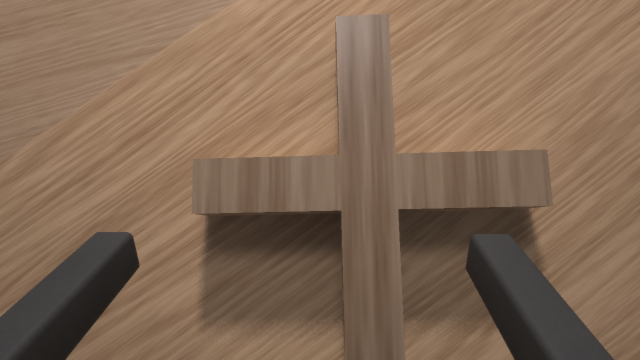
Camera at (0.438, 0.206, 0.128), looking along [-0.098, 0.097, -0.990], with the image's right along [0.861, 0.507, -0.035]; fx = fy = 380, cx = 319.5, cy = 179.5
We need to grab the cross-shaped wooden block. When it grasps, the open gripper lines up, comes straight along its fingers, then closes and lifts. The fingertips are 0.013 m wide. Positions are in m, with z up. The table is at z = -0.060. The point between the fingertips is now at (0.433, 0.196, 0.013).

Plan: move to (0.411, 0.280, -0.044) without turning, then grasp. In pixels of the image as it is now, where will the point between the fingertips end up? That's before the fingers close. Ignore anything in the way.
(361, 65)

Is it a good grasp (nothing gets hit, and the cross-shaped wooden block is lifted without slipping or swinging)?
Yes

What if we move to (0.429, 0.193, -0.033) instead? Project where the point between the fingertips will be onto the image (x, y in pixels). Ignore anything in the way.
(298, 247)

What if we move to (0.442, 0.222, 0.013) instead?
(370, 192)
